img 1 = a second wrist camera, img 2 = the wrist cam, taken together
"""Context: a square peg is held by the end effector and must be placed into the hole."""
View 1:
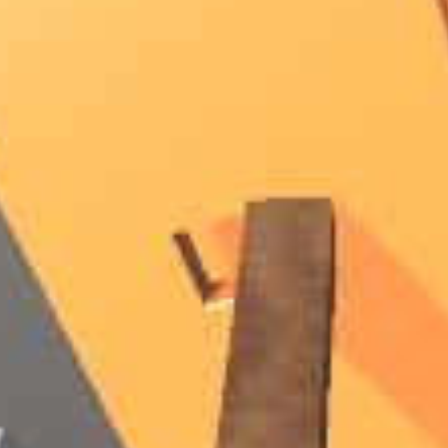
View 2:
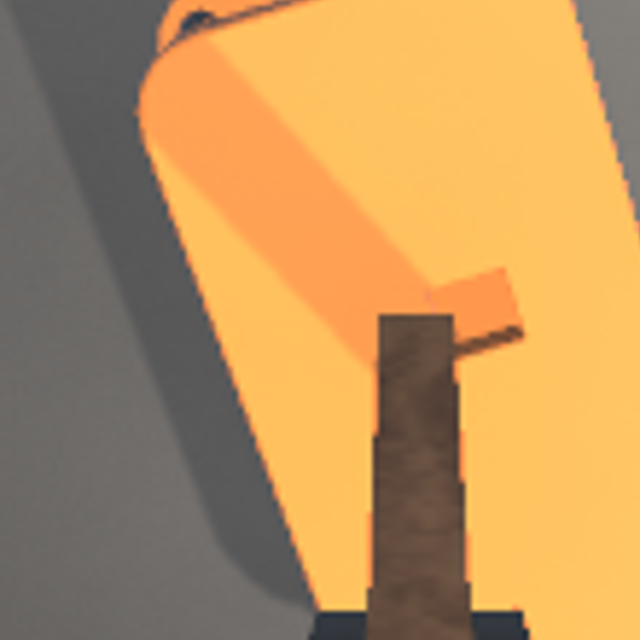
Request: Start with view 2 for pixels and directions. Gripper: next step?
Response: Swing the square peg's back end 2 degrees right, pivoting on its tip. Roll it 17 degrees counterclockwise, as seen from its back end. Move the square peg 6.4 mm right and 2.5 mm toward the camera. Then push it straight in.
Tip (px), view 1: (292, 233)
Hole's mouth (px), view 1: (229, 261)
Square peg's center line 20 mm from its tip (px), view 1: (280, 363)
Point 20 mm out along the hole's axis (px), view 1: (203, 391)
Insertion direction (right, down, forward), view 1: [0.06, -0.66, 0.75]
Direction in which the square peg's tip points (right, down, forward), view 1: [0.02, -0.66, 0.75]
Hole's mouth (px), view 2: (475, 315)
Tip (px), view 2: (416, 347)
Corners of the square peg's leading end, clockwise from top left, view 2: (378, 313), (454, 312), (454, 381), (379, 382)
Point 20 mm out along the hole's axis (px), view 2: (490, 398)
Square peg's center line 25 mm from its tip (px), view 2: (417, 458)
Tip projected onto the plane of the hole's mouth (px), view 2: (416, 346)
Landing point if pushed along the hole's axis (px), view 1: (292, 231)

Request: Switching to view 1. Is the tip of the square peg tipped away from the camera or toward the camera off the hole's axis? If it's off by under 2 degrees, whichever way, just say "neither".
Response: neither
